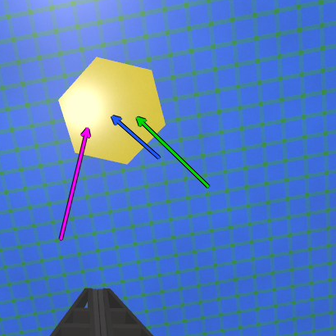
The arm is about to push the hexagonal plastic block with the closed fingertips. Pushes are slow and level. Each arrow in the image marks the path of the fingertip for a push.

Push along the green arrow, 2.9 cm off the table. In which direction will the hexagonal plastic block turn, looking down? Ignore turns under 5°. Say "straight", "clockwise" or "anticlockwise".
anticlockwise
